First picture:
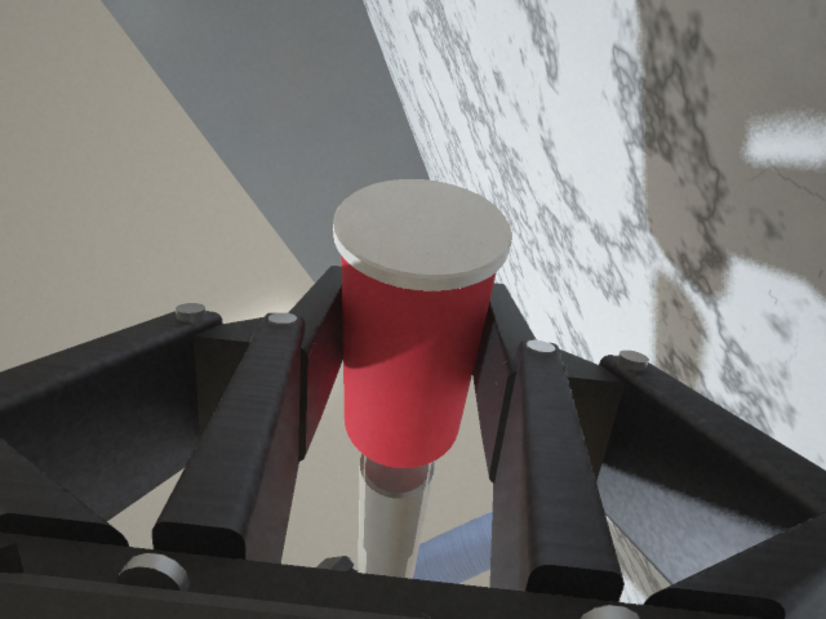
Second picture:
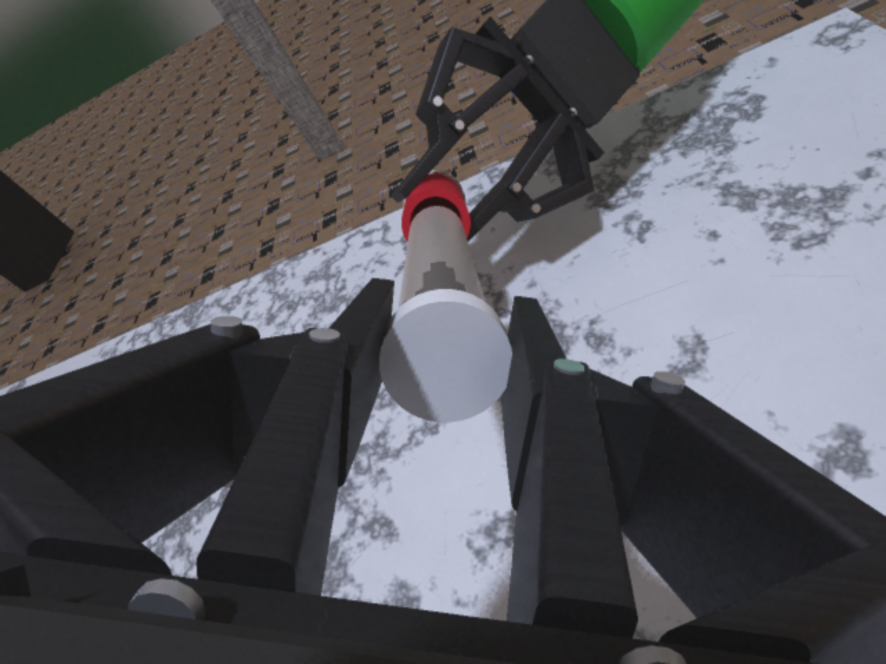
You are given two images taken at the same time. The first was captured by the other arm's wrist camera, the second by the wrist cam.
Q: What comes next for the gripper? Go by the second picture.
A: It's lined up and straight, so slide it straight in.
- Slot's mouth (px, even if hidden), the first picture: [402, 417]
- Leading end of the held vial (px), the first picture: [397, 462]
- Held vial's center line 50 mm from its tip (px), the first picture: [389, 535]
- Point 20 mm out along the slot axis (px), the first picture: [397, 456]
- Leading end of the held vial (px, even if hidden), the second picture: [436, 233]
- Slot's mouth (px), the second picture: [435, 223]
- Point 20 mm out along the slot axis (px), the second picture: [436, 232]
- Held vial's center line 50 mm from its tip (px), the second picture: [438, 263]
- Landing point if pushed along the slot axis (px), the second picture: [436, 223]
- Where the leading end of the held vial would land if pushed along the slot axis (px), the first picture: [402, 417]
